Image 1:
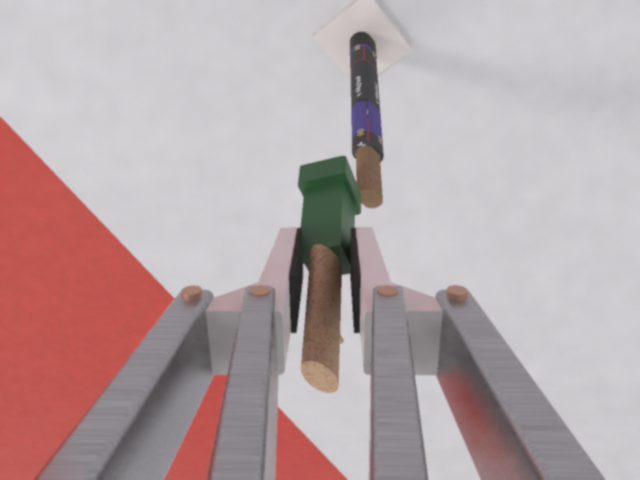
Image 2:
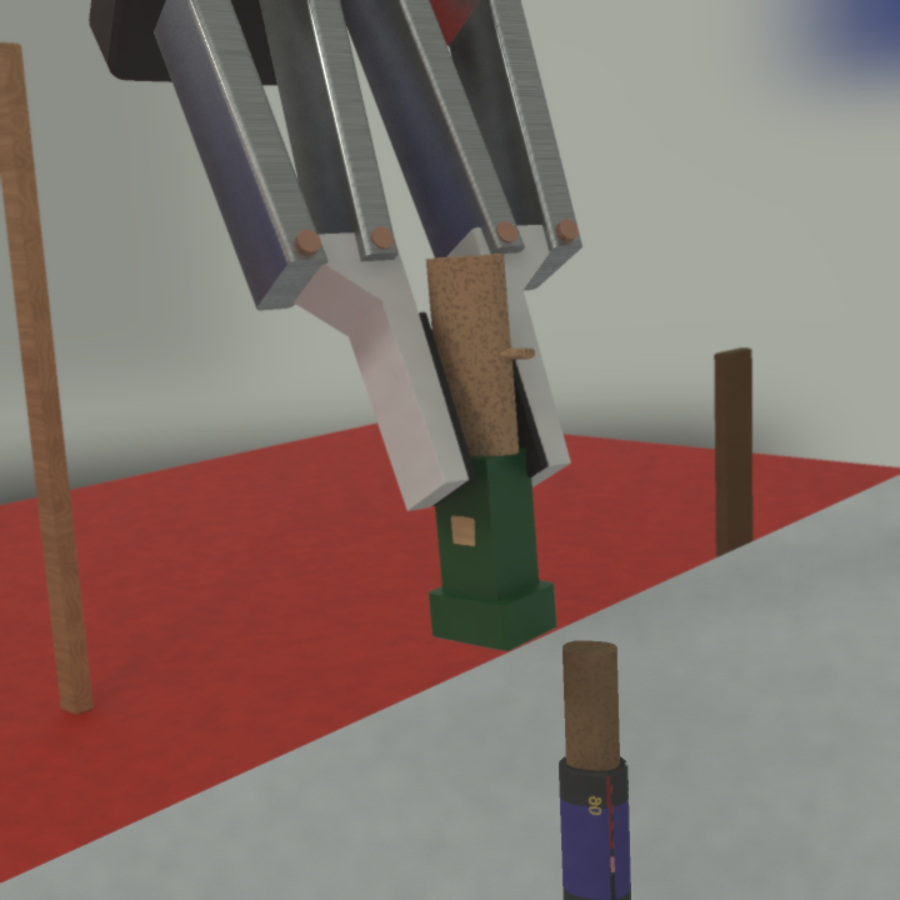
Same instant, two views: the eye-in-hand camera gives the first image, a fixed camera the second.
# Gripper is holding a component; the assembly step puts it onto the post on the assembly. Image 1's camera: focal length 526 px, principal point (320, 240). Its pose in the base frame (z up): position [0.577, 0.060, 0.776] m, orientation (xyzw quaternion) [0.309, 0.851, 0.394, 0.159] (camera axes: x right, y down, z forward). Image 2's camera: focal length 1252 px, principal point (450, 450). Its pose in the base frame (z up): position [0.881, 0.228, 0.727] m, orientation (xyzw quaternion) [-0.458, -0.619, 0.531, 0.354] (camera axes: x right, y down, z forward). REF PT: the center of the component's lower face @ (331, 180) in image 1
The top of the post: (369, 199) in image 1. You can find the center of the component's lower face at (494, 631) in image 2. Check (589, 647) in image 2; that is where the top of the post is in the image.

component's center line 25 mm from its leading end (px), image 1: (328, 235)
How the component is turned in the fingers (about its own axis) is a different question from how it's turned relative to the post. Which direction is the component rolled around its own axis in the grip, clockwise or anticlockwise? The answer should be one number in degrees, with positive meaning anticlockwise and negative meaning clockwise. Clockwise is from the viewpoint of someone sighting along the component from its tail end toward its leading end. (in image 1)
18
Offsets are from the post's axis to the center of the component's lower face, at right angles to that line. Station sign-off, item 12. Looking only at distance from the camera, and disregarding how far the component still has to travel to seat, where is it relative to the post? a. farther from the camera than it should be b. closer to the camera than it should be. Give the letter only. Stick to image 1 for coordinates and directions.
b
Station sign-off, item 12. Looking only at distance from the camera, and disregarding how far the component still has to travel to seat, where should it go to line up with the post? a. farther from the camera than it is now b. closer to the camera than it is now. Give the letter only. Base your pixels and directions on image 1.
a
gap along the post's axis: 3 mm
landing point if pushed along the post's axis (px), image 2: (495, 646)
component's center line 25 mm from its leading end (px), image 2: (484, 507)
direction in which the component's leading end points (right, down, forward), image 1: [0.05, -0.75, 0.66]
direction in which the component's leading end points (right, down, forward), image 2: [0.08, 0.98, 0.18]
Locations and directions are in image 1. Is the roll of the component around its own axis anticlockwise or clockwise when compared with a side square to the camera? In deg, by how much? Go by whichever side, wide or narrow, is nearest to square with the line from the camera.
21° anticlockwise
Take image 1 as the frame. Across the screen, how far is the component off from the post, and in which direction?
14 mm to the left
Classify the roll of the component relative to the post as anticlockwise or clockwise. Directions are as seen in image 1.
clockwise
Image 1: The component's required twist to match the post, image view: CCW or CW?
CCW
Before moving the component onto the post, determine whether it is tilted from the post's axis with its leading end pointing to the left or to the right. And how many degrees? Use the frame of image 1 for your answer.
1° right
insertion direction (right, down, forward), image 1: [0.03, -0.77, 0.64]
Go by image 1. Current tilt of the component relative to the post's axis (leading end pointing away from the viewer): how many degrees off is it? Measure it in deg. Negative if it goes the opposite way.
2
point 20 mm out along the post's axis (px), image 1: (372, 241)
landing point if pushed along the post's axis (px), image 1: (331, 174)
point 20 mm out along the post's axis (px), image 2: (586, 547)
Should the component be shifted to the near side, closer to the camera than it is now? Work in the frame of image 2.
Yes
